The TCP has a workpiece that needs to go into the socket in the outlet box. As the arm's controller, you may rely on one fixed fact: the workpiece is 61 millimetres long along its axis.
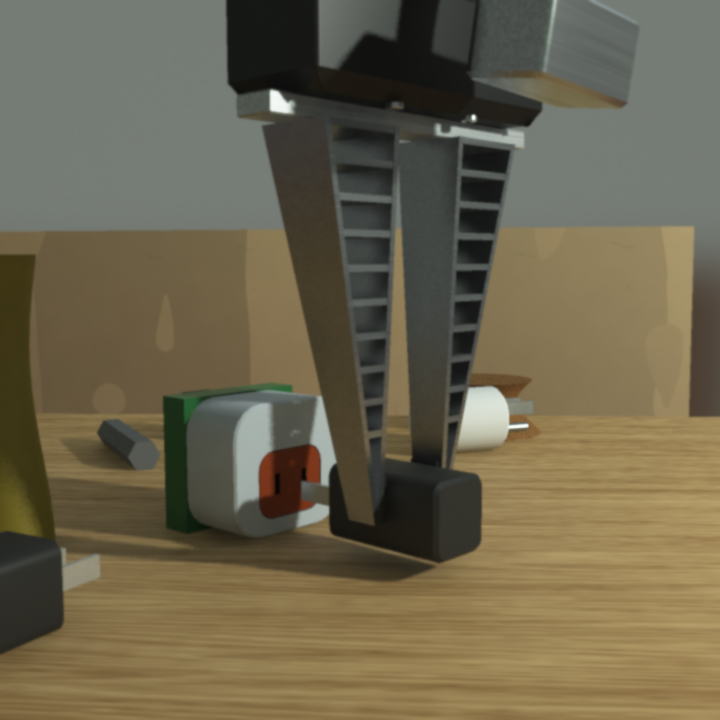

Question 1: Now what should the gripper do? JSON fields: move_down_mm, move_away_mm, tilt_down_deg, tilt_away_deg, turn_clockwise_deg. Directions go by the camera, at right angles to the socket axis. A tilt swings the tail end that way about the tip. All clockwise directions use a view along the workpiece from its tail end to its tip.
{"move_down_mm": -0.1, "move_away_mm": 0.3, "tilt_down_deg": 0, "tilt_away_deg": 0, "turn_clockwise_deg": 0}
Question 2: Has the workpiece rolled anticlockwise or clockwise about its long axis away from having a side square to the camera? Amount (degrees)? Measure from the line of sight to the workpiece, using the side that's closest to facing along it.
anticlockwise, 18°
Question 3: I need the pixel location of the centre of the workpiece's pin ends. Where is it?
[315, 486]
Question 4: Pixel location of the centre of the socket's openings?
[290, 480]
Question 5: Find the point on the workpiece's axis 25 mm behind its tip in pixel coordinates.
[370, 498]
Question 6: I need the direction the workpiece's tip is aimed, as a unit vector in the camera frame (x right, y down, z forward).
[-0.73, -0.06, 0.68]
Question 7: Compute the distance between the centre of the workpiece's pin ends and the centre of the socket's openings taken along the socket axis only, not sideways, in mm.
12.7 mm
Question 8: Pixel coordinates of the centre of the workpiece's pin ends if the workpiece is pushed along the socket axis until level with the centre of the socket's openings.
[290, 481]
